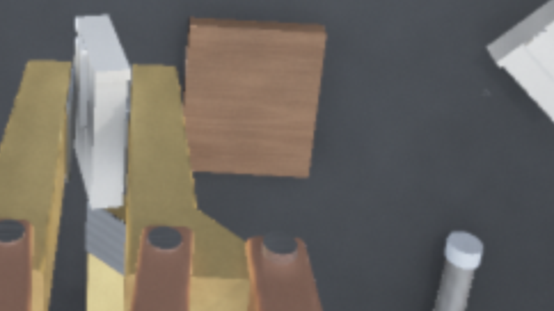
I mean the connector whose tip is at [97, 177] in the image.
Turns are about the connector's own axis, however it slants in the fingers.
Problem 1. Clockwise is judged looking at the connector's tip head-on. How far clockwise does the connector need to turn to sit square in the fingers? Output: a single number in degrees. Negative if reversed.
-13
